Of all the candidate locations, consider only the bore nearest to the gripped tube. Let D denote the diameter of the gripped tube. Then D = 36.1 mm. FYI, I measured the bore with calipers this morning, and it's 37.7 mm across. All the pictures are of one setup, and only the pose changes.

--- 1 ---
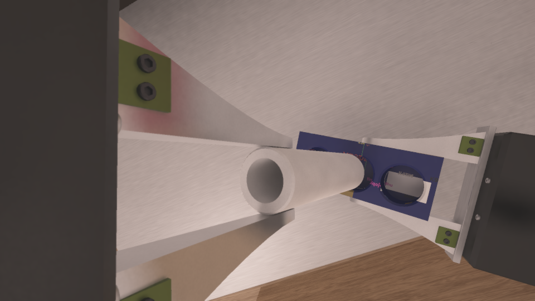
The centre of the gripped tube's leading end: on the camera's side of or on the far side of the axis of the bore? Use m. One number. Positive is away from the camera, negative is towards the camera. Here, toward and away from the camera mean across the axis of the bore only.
0.0009

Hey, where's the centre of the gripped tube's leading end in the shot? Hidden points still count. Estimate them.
(345, 171)

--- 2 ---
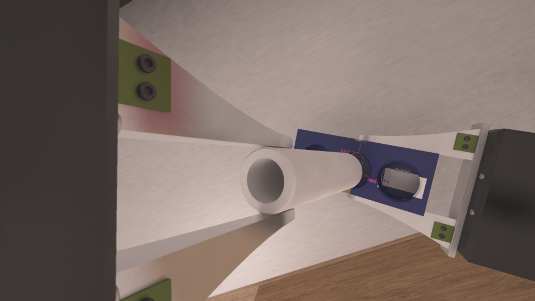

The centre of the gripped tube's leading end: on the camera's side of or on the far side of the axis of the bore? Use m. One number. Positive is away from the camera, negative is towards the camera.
0.0000

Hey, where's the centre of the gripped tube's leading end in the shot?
(343, 171)

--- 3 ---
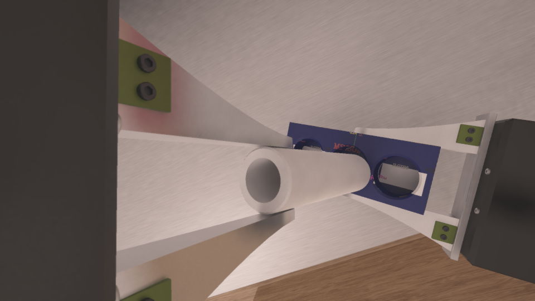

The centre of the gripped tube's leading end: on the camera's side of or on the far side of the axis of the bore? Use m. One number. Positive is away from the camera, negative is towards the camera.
-0.0062

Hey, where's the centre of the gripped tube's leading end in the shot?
(351, 172)

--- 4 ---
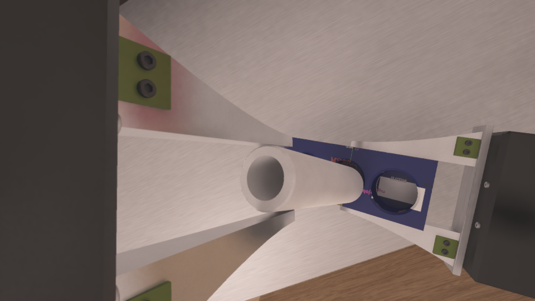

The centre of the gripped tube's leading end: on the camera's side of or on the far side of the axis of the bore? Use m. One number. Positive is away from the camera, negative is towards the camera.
-0.0005

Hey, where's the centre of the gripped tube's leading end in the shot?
(344, 184)

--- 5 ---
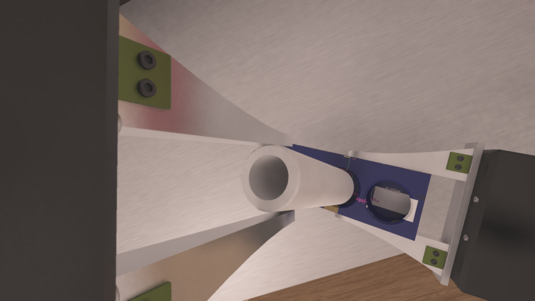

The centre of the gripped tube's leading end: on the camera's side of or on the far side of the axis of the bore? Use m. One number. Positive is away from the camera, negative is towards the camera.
0.0015

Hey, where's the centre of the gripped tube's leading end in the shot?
(335, 186)

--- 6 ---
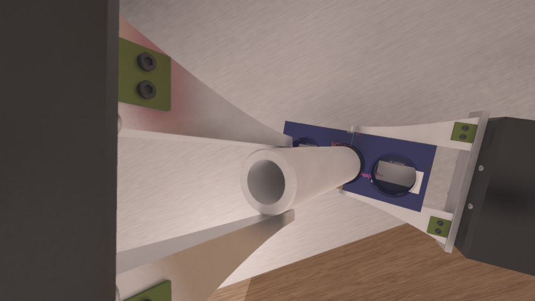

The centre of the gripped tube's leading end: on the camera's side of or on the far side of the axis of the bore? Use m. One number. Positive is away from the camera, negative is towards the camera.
0.0004

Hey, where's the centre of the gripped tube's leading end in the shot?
(341, 164)

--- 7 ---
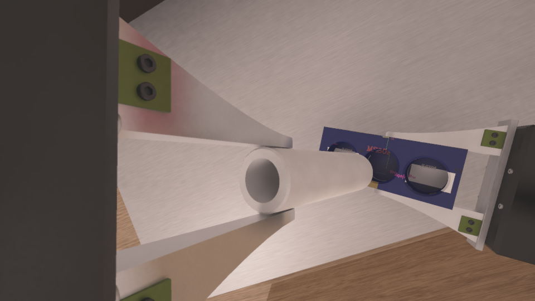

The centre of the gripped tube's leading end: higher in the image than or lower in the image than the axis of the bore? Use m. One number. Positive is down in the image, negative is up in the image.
0.0057

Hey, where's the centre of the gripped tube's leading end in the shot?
(353, 171)

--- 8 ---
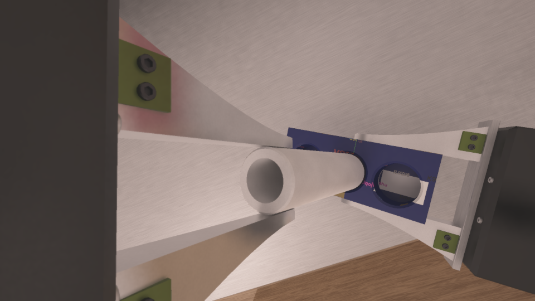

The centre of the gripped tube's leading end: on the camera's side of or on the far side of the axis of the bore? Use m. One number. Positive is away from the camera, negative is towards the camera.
0.0000

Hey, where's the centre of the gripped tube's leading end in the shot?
(345, 171)
